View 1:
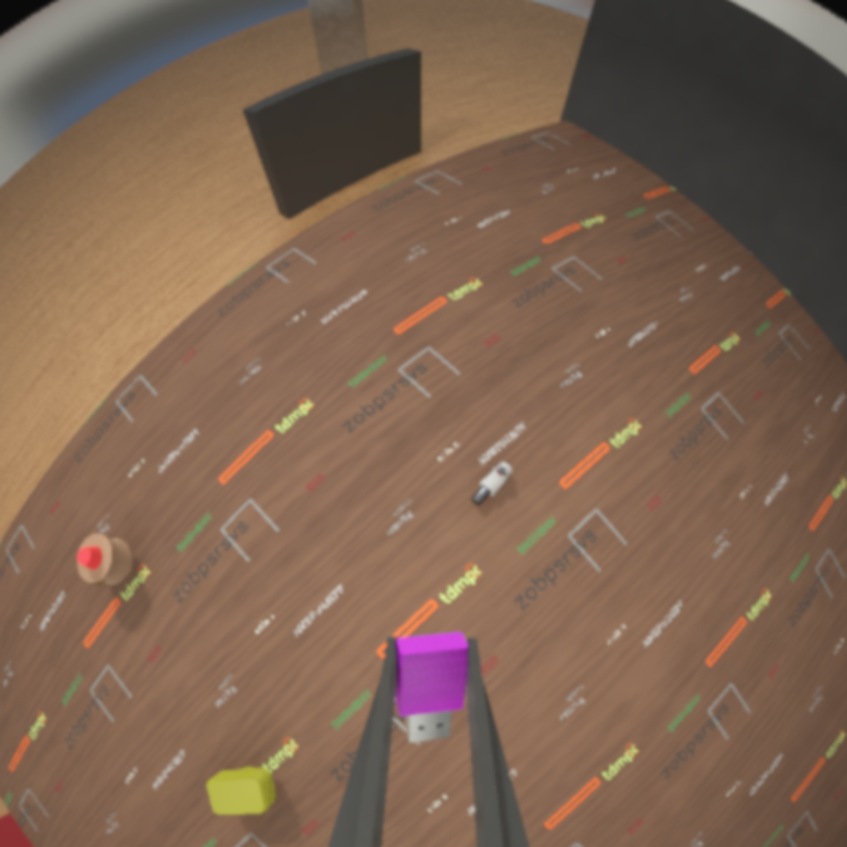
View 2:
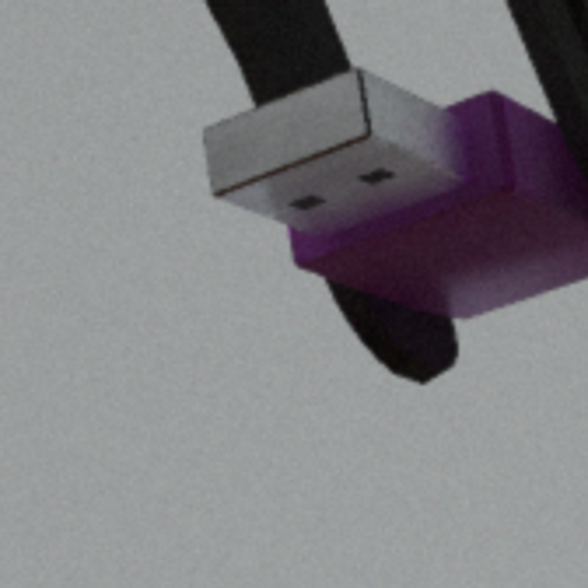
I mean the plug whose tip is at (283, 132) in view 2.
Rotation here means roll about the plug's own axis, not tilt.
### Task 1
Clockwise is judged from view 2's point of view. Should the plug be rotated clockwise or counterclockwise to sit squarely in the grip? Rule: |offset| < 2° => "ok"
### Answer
counterclockwise
